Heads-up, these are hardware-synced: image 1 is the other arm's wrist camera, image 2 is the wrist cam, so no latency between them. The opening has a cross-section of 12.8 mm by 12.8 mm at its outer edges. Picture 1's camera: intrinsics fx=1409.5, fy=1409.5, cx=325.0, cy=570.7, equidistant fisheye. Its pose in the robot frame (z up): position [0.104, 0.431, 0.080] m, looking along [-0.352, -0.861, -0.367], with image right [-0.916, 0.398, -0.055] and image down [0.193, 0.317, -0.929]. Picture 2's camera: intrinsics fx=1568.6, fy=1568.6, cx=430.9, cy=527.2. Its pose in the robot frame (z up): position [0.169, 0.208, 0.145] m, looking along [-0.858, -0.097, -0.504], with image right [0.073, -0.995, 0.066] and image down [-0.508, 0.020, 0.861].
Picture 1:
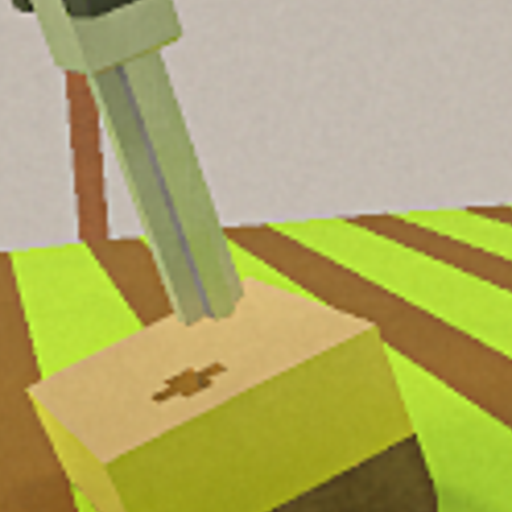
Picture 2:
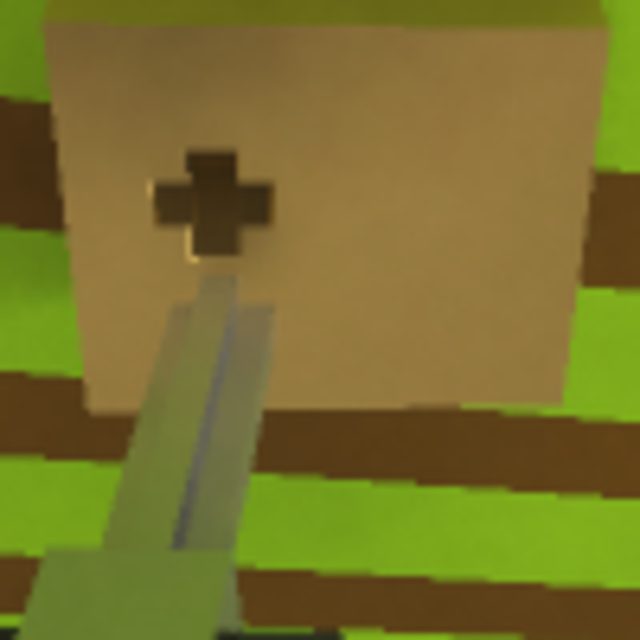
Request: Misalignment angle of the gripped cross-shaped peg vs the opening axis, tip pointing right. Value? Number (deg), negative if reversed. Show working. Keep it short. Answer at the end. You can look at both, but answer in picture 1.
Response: Tip at (212, 311)
50 mm back along its center line: (110, 29)
If it were straight, that would be at (97, 29)
The difference has a component of 11.9 px right
At about 6.54 px/mm, that's 11.9 / 6.54 = 1.8 mm
Its tail end leans asin(1.8 / 50) = 2° that way, so its tip points left
=> -2
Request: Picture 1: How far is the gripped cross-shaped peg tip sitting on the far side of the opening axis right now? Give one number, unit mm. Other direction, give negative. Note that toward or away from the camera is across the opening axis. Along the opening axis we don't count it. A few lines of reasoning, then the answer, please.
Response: Picture 1: tip at (212, 311), opening at (189, 382)
Picture 2: tip at (226, 315), opening at (213, 205)
Let g be the gap along the axis, d the offset away from picture 1's camera, and s the offset to the right in picture 1
s ≈ 8.1 mm
In picture 1 it looks 9.3 mm out along the axis: 0.95 g + 0.31 d - 0.01 s = 9.3
In picture 2 it looks 1.8 mm across the axis (right is positive): 0.99 d - 0.16 s = 1.8
Solving: g = 8.9 mm, d = 3.1 mm
=> 3.1
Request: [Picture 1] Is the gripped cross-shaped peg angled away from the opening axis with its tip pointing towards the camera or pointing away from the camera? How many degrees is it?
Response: away, 7°
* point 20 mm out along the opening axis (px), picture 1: (142, 273)
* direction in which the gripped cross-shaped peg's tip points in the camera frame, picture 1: [0.28, 0.78, 0.56]
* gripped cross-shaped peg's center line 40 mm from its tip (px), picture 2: (164, 564)
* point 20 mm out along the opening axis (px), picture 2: (210, 306)
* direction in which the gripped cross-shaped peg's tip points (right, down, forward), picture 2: [0.04, -0.66, 0.75]
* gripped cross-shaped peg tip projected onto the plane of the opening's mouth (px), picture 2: (227, 272)
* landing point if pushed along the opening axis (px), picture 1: (231, 357)
